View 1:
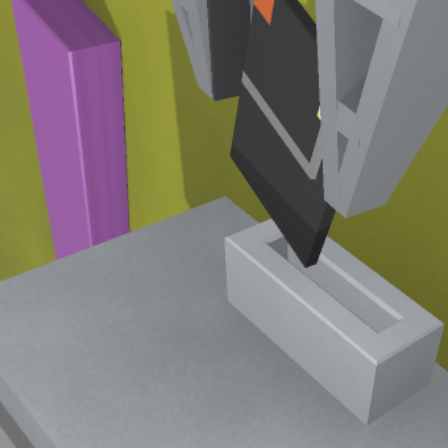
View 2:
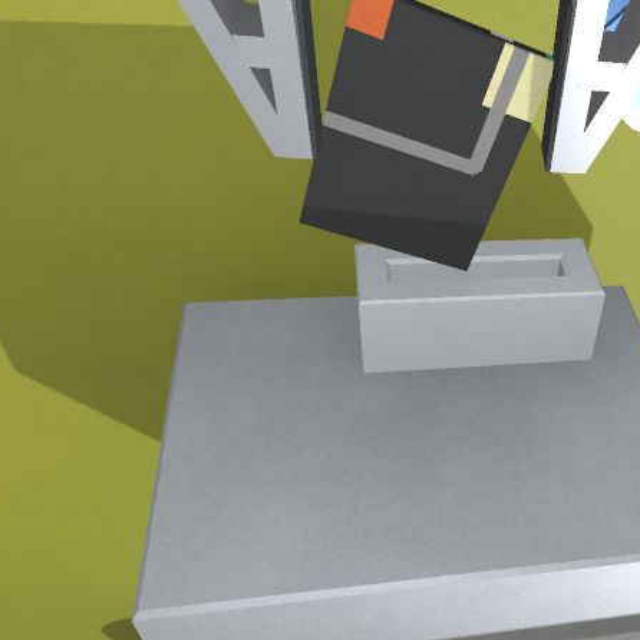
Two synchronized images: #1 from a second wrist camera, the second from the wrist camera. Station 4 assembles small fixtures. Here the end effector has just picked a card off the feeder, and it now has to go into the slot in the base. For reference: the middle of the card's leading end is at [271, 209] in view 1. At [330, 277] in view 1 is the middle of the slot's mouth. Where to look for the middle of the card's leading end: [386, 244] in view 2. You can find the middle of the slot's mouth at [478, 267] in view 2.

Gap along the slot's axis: 5 mm
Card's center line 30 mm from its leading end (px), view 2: [455, 38]

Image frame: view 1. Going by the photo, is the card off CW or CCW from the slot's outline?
It's off 7° CW.

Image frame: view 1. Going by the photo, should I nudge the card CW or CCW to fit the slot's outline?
Nudge it 7° CCW.
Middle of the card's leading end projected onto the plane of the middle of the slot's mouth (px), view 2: [387, 273]
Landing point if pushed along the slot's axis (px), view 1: [271, 236]
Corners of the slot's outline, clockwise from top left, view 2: [389, 261], [560, 256], [566, 273], [391, 279]

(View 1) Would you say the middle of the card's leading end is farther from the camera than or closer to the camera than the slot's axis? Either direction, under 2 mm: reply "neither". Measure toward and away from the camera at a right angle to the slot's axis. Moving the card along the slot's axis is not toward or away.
Farther

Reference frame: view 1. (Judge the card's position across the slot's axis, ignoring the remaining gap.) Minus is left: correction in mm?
10 mm

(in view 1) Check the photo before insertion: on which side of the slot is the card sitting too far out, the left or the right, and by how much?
The left, 10 mm
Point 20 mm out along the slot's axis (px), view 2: [487, 143]
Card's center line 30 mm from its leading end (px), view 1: [312, 46]

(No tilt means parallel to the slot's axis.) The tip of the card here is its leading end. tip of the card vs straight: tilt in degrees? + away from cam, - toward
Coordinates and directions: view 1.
+14°

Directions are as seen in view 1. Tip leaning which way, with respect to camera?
Away from the camera.
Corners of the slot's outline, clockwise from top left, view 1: [267, 240], [288, 231], [399, 317], [377, 329]

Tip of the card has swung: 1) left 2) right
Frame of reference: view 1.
1

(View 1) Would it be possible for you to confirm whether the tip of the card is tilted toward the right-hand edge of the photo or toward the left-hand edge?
It is tilted toward the left-hand edge.
